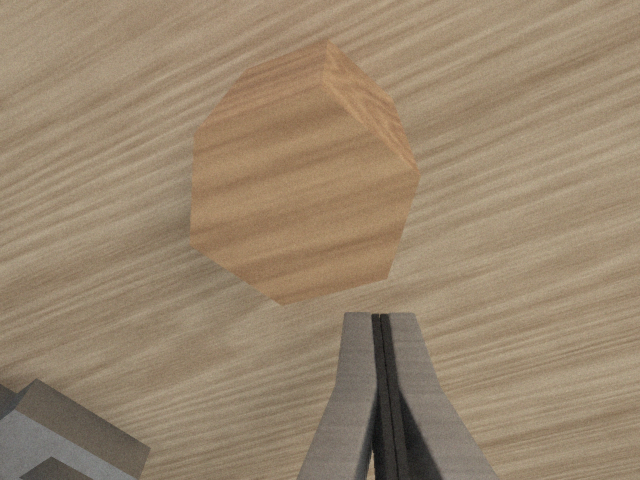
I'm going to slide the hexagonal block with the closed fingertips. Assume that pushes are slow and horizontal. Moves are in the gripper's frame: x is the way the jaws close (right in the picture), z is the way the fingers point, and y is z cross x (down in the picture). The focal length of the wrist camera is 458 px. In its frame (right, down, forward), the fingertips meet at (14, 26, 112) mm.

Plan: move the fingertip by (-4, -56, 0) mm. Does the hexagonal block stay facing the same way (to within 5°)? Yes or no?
No

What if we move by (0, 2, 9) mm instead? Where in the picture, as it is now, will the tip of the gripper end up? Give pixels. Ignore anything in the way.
(374, 327)

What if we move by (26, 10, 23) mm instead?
(458, 314)
